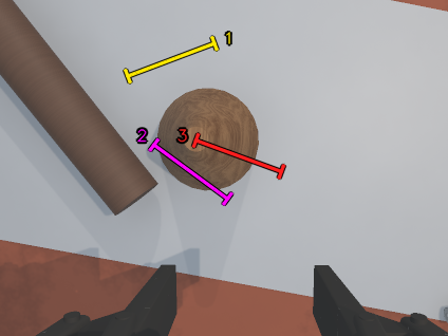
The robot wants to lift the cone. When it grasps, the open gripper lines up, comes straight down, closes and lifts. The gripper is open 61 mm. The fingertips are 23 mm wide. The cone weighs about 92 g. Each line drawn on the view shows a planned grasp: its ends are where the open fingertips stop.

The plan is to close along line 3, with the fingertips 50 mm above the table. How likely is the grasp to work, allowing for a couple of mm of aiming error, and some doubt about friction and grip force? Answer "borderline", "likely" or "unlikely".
unlikely
